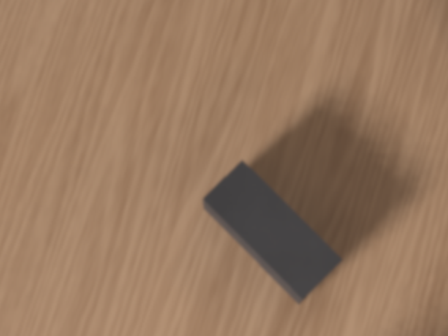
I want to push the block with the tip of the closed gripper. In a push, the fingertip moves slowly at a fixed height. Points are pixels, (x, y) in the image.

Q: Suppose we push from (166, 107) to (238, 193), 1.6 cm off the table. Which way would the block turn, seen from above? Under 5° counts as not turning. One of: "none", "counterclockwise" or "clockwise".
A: none
